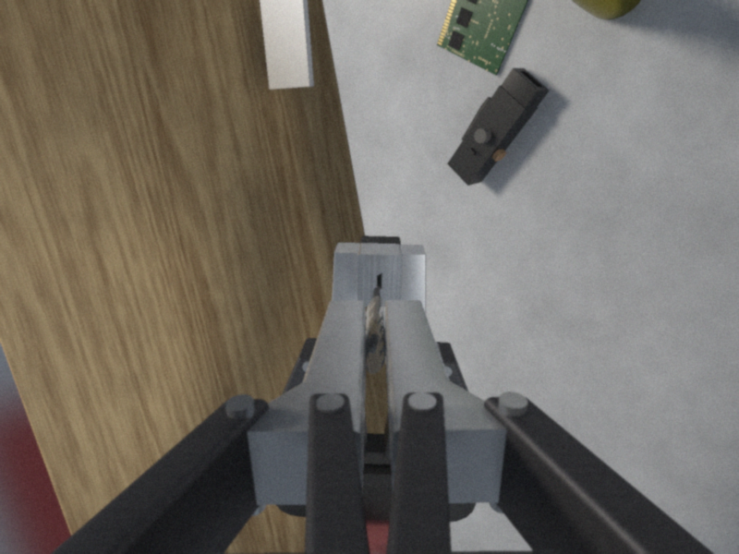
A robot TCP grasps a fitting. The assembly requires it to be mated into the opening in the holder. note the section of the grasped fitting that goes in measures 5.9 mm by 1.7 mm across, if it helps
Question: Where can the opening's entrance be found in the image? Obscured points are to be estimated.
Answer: (379, 281)
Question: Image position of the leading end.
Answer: (375, 293)
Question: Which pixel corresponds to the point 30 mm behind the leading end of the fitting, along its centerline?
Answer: (375, 339)
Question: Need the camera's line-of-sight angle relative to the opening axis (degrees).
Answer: 22.2 degrees
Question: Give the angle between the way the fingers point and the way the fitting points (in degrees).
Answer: 0.0 degrees
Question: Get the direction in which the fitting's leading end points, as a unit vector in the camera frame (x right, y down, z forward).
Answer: [0.00, -0.36, 0.93]
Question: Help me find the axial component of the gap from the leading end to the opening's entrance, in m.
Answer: 0.0200 m
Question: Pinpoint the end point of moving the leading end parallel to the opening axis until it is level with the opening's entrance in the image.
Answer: (376, 271)
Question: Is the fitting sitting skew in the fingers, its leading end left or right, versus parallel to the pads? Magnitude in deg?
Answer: 0.0 degrees
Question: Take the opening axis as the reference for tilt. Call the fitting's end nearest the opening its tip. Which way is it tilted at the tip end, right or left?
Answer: left
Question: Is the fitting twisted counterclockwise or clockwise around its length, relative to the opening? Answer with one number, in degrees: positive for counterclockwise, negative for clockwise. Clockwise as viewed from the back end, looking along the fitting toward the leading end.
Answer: -13.5
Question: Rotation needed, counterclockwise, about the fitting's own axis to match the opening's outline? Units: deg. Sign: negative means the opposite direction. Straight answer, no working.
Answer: 13.5
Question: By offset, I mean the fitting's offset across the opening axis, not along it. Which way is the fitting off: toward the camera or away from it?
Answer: Toward the camera, 3.8 mm.
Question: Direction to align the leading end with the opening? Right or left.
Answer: Right
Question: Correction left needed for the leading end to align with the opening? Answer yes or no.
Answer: No
